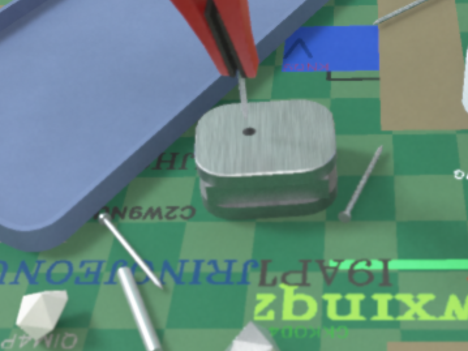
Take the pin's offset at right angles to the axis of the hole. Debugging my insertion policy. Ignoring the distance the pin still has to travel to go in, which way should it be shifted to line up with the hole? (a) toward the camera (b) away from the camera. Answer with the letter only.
b

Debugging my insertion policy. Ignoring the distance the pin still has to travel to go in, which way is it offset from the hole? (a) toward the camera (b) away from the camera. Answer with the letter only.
a

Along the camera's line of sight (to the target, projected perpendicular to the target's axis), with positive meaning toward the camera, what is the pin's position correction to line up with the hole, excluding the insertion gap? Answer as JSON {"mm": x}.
{"mm": -1.9}
